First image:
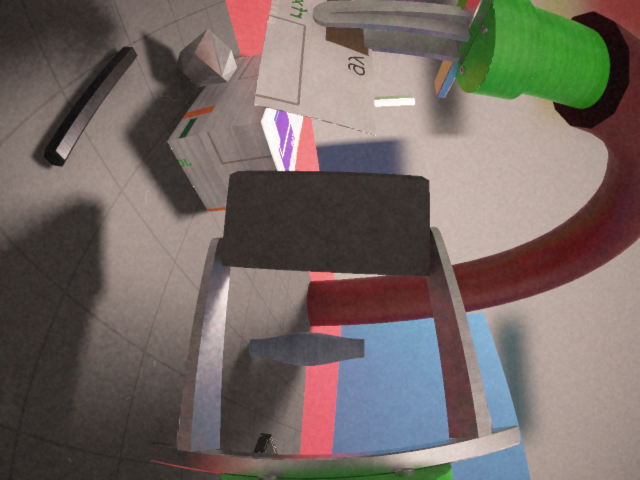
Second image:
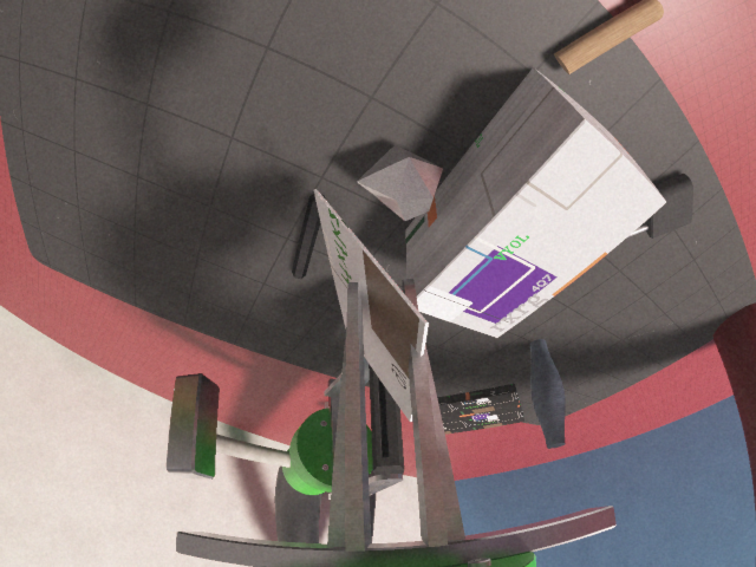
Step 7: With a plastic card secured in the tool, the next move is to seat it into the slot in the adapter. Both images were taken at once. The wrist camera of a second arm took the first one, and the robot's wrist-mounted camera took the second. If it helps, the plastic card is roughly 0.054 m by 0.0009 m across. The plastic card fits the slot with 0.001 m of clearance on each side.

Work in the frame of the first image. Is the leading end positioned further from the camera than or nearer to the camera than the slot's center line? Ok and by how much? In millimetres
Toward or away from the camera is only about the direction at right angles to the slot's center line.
Nearer, 0.8 mm
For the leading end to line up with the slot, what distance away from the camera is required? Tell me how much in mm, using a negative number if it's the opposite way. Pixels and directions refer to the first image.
0.8
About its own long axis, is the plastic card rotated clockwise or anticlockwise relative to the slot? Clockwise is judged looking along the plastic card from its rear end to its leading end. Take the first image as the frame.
Anticlockwise
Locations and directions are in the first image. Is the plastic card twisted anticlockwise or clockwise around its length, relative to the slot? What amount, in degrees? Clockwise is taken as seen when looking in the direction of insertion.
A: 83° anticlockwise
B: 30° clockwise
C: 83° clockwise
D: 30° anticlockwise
D
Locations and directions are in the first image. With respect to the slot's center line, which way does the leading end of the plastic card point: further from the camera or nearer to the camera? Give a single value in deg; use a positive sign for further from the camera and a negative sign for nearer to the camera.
0
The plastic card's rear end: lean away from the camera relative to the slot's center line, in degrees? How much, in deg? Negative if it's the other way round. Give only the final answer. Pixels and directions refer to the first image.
0
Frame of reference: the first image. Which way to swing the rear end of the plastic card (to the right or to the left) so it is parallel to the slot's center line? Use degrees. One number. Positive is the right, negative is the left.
1
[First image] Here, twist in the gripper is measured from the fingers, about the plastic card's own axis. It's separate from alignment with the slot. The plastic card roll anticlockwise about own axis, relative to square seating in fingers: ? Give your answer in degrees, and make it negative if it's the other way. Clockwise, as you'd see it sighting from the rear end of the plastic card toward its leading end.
30
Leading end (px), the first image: (319, 120)
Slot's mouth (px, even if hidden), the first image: (334, 174)
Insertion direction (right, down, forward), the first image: [-0.05, 0.99, -0.11]
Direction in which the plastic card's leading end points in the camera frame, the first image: [-0.03, 0.99, -0.12]
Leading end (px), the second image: (376, 373)
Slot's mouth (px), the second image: (382, 401)
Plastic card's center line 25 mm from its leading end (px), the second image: (374, 350)
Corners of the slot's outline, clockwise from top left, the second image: (376, 351), (382, 350), (388, 456), (382, 456)
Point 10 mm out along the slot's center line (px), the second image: (381, 395)
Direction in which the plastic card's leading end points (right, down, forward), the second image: [0.04, 0.58, 0.81]
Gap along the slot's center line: 23.0 mm
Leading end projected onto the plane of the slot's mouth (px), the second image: (379, 389)
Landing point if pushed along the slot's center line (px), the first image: (316, 173)
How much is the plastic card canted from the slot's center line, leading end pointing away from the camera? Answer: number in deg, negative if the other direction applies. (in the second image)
-1
